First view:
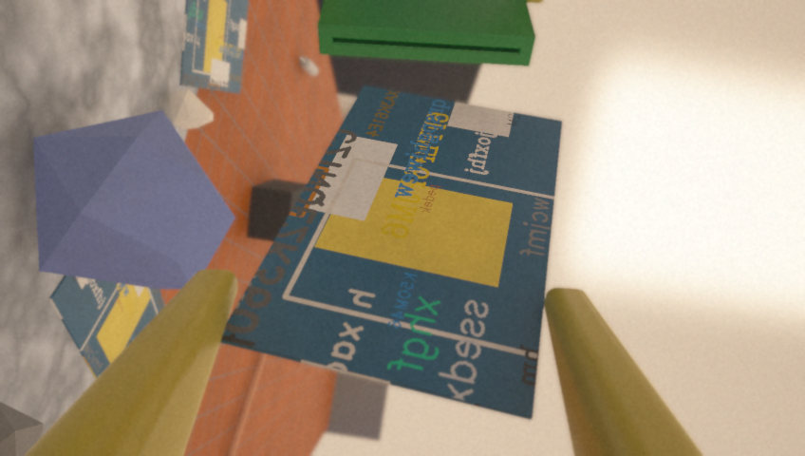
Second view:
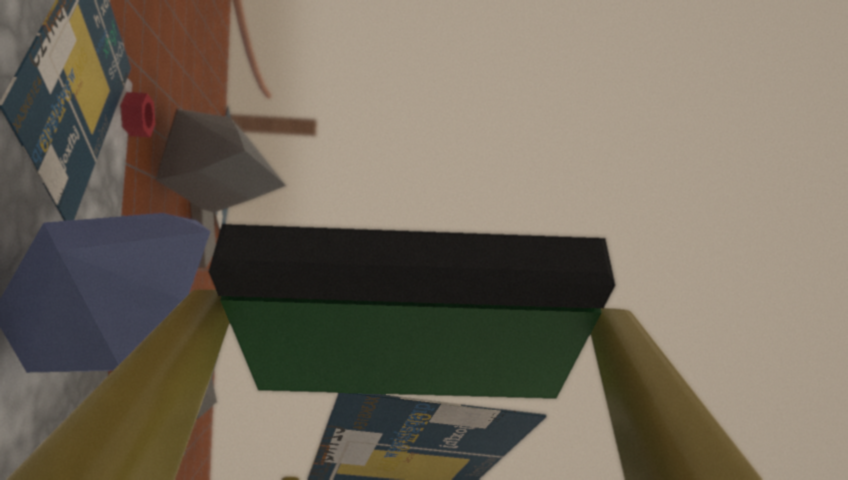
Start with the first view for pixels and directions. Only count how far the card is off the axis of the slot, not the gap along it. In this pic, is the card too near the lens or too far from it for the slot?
Too far

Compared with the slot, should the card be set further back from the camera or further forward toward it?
Further forward

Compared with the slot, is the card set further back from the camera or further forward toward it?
Further back

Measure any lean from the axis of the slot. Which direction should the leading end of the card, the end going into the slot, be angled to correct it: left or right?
left

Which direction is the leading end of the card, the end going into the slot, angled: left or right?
right

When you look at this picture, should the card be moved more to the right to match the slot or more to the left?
left

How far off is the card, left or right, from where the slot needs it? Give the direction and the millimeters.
9.3 mm right

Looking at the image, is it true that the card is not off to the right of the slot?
No

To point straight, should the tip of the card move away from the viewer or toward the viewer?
toward

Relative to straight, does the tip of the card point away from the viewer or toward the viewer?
away
